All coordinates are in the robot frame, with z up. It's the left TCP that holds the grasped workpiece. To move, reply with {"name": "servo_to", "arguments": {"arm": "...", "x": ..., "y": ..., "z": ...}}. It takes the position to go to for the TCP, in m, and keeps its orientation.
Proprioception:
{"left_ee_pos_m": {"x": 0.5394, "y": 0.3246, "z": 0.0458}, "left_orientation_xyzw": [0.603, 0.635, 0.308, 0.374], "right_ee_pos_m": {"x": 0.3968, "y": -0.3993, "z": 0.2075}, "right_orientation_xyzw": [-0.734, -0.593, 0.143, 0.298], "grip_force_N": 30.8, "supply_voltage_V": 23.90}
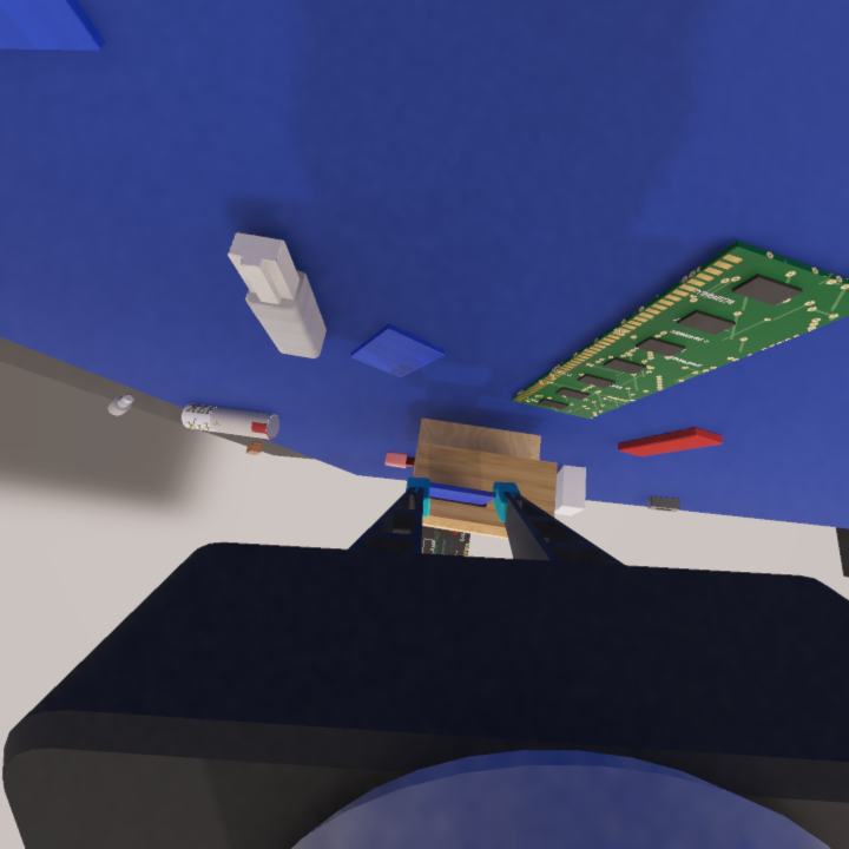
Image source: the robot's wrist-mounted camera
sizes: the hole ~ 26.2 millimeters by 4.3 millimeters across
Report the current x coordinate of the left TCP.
0.5394
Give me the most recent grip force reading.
30.8 N
